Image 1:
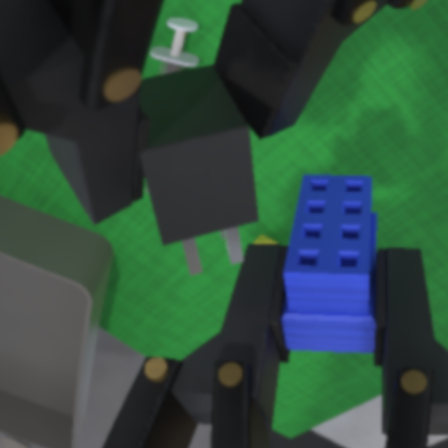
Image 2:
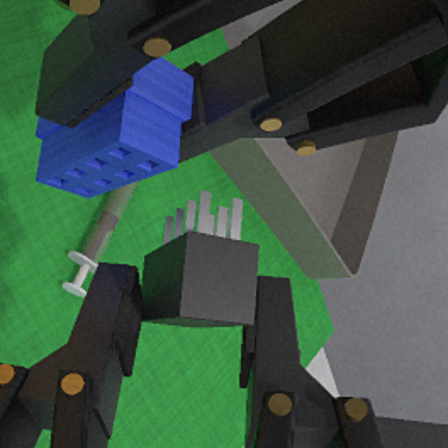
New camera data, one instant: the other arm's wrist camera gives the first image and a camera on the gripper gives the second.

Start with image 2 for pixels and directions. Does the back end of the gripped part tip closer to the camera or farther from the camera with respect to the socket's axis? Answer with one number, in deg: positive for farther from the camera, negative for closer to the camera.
+1.7
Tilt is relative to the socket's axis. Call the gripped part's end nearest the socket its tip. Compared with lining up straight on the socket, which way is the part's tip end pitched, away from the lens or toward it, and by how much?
Toward the lens, 1.7°
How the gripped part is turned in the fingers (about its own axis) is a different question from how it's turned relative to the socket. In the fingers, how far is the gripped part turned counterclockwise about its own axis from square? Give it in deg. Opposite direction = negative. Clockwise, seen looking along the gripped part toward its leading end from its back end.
-24.8
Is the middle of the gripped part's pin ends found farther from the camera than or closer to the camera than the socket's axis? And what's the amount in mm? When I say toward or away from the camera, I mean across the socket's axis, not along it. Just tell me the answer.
12.1 mm farther
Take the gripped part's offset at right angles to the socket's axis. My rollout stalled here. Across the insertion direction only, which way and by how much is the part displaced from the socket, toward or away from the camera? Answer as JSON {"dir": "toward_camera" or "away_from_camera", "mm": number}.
{"dir": "away_from_camera", "mm": 12.1}
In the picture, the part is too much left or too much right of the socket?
Too much right
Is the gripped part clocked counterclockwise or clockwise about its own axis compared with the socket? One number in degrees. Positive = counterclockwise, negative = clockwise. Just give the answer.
+26.2
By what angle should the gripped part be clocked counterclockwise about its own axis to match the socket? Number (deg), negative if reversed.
-26.2
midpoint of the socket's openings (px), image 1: (332, 218)
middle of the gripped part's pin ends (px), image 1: (204, 228)
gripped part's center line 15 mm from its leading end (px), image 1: (192, 165)
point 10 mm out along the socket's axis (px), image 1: (331, 180)
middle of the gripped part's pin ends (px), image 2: (200, 208)
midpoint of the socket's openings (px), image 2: (101, 174)
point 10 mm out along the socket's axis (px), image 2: (96, 216)
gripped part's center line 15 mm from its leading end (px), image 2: (194, 268)
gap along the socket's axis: 2.6 mm
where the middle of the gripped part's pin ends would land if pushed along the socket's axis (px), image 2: (200, 199)
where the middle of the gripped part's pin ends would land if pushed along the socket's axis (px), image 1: (206, 237)
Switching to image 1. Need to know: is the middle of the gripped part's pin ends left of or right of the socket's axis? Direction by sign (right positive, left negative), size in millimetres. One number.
-26.9
